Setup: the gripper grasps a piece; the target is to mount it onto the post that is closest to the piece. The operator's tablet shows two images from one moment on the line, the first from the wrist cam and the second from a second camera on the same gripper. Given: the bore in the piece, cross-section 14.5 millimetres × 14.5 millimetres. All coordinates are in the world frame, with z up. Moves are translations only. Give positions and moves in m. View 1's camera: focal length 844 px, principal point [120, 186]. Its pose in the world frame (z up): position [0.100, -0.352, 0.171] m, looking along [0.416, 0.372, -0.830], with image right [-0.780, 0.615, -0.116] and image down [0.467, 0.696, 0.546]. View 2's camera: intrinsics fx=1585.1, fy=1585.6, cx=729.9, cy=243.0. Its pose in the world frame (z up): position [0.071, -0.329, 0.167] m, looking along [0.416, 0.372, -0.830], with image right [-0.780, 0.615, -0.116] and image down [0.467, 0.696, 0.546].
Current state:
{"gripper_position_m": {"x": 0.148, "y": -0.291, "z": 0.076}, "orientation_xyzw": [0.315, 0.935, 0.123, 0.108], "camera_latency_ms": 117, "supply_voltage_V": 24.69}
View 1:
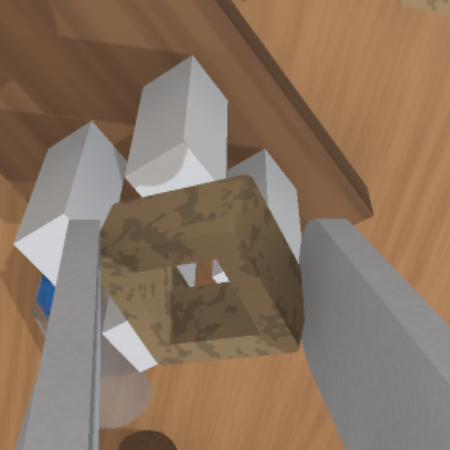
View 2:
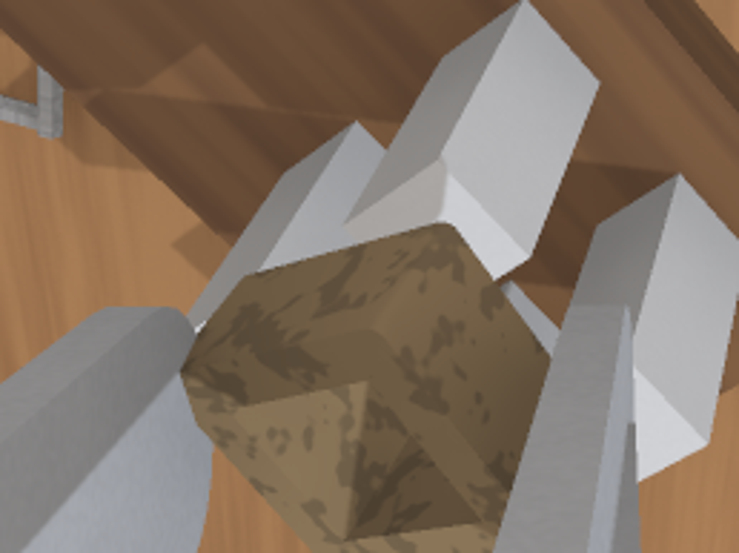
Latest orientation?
[0.315, 0.935, 0.123, 0.108]
